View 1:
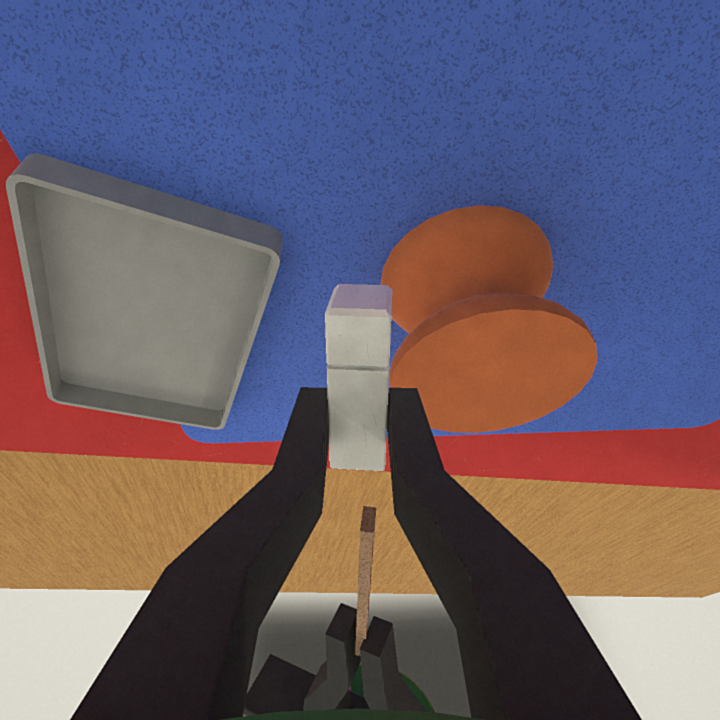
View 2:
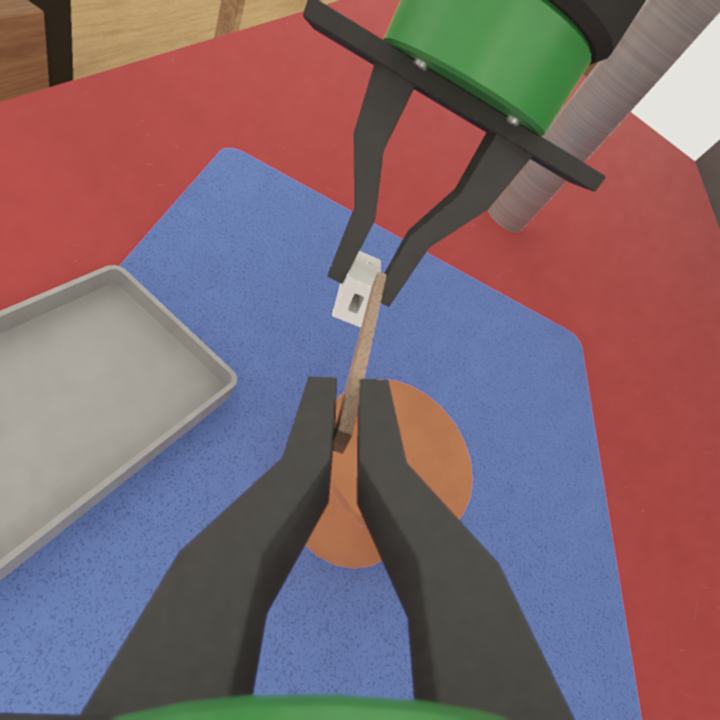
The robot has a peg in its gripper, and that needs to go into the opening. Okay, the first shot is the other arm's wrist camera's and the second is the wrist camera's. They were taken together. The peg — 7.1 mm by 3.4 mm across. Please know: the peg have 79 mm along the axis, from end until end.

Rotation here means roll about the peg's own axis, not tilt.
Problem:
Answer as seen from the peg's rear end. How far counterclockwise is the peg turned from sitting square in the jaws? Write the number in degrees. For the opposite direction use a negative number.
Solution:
-16

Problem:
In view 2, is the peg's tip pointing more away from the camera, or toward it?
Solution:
Away
